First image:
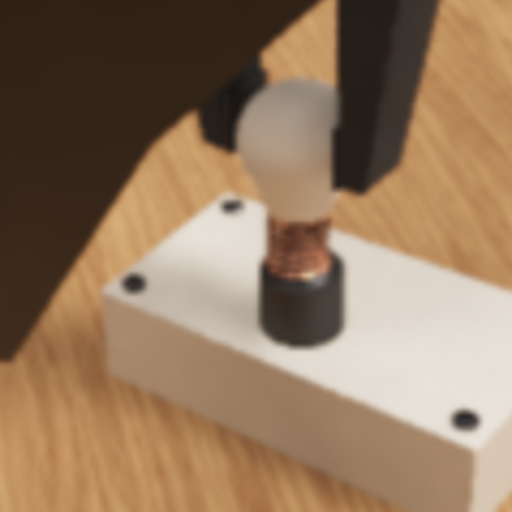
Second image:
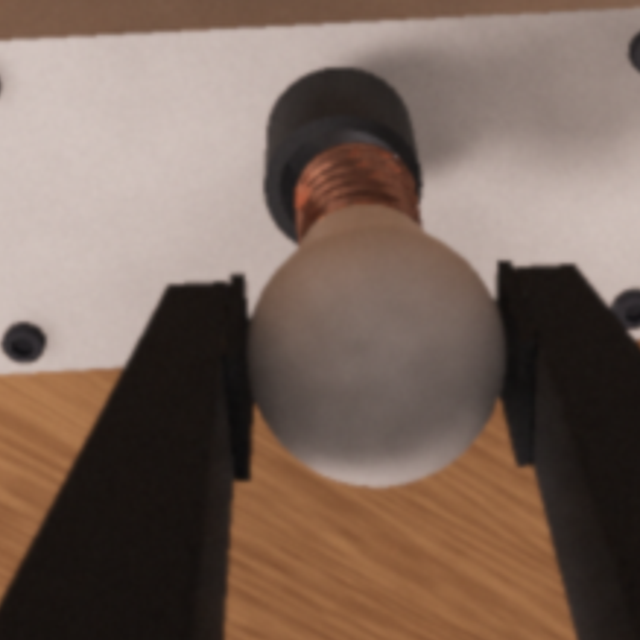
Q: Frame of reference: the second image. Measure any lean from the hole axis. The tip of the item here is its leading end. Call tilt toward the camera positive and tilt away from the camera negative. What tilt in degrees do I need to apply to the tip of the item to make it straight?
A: -4.2°

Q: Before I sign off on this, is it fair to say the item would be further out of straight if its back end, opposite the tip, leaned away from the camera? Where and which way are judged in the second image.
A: Yes

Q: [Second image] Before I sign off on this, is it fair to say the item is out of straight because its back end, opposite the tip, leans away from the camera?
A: Yes

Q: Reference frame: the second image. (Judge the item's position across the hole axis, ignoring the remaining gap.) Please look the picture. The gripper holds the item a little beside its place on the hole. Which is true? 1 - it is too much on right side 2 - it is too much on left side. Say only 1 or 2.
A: 1
